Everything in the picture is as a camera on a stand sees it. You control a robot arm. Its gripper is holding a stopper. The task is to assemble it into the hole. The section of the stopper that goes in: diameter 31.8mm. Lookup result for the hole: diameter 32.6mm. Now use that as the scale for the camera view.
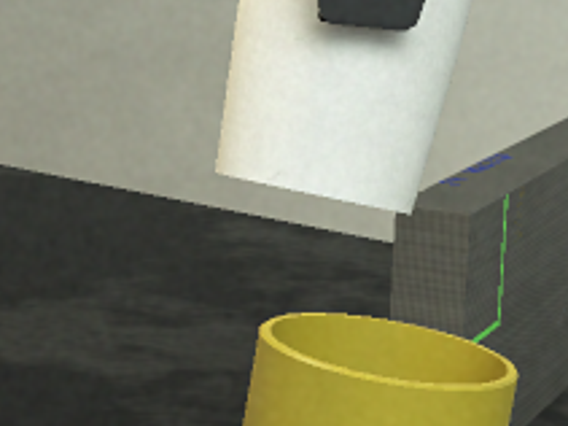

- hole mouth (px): (389, 348)
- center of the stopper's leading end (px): (313, 193)
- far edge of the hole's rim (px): (390, 322)
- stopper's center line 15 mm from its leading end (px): (336, 89)
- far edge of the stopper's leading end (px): (315, 193)
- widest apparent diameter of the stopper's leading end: 199 px
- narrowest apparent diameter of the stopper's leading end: 3 px
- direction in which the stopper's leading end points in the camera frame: [-0.21, 0.98, -0.06]
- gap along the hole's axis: 17 mm
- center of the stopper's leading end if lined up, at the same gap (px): (411, 226)
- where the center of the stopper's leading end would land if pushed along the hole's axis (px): (293, 308)
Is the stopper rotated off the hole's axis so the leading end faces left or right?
left
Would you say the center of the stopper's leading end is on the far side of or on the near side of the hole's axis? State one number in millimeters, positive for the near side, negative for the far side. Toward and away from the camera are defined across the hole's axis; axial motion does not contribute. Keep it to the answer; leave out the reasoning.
-14
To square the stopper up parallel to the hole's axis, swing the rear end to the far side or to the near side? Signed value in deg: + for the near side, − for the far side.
8.6
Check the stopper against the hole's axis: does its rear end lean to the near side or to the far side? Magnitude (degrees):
8.6° to the far side
